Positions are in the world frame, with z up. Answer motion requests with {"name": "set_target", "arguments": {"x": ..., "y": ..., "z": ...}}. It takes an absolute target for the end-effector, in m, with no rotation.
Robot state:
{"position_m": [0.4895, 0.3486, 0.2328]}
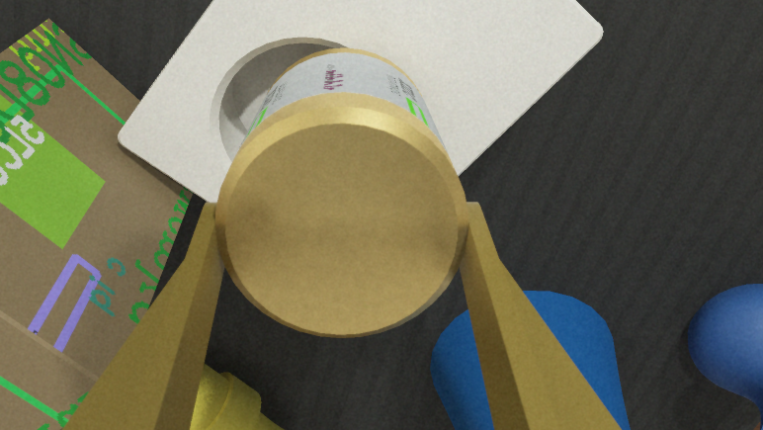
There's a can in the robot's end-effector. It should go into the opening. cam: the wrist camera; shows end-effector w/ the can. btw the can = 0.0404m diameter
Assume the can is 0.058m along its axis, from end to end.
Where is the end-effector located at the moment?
[0.4895, 0.3486, 0.2328]
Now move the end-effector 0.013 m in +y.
{"name": "set_target", "arguments": {"x": 0.4895, "y": 0.3616, "z": 0.2328}}
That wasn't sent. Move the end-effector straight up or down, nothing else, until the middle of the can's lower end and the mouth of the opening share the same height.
{"name": "set_target", "arguments": {"x": 0.4895, "y": 0.3486, "z": 0.2299}}
